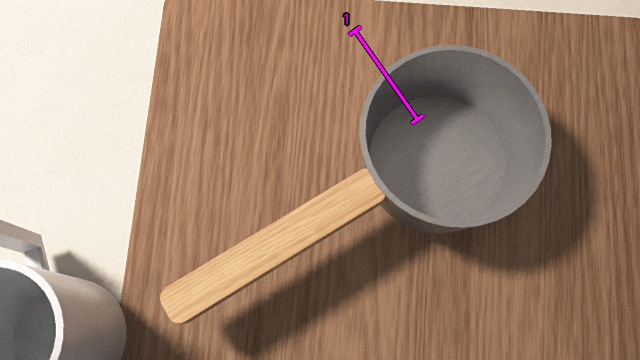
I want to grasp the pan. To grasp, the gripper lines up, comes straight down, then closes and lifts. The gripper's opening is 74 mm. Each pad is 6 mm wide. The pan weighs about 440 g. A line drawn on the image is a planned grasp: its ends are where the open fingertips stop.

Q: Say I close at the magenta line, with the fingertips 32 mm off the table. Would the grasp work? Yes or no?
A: Yes

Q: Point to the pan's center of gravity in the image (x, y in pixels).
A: [429, 159]
